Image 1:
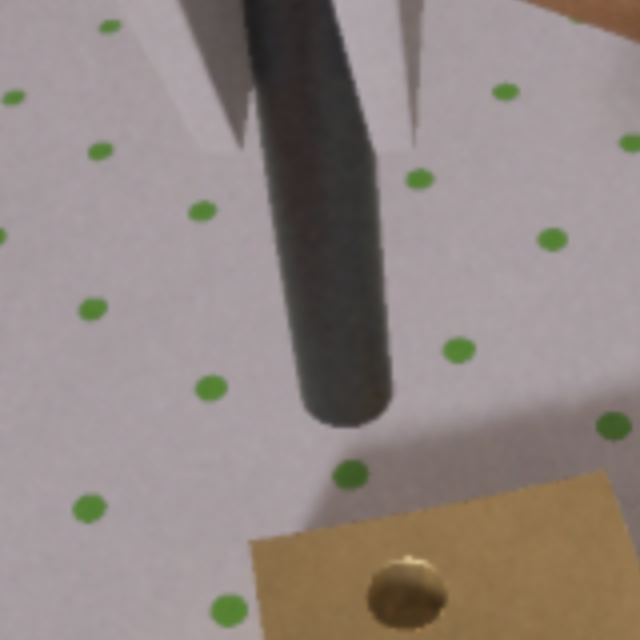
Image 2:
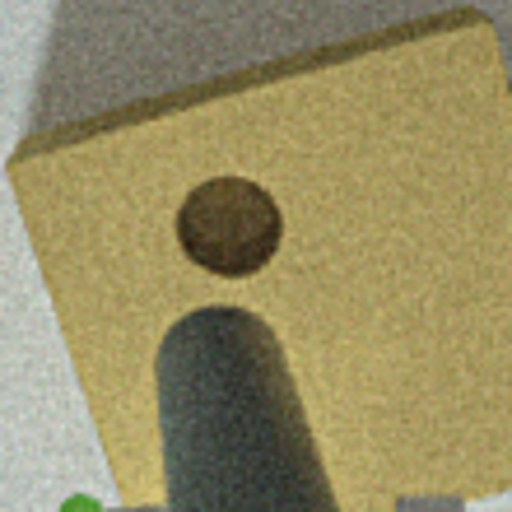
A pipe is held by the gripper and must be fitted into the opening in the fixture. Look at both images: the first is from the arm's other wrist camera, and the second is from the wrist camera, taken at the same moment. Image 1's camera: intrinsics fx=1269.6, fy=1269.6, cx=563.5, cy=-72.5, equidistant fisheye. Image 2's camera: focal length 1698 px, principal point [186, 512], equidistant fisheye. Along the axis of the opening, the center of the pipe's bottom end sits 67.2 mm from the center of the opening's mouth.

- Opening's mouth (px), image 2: [230, 226]
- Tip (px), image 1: [346, 390]
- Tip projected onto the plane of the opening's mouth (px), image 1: [396, 593]
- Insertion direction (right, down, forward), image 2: [0.01, -0.38, 0.93]
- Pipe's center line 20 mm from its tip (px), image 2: [234, 430]

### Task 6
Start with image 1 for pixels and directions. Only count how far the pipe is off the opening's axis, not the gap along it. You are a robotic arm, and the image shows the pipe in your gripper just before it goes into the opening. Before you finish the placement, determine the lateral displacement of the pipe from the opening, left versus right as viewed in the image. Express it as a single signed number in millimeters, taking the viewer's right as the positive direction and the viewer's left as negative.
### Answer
-1.7 mm

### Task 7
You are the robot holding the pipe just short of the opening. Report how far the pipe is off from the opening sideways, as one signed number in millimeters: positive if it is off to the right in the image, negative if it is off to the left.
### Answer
-1.7 mm

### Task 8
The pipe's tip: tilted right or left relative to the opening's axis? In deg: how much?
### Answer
Left, 3.3°

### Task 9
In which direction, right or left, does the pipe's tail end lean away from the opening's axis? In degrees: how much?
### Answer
Right, 3.3°
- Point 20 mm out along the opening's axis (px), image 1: [394, 544]
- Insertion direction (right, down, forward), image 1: [0.01, 0.83, 0.55]
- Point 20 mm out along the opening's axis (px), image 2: [231, 260]

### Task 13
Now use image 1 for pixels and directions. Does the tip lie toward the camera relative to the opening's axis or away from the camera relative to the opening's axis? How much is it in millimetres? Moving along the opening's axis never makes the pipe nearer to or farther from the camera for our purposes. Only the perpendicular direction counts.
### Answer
Away, 0.6 mm
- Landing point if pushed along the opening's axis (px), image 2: [217, 226]
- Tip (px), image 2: [220, 368]
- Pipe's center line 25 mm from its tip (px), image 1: [333, 279]
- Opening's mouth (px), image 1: [406, 594]
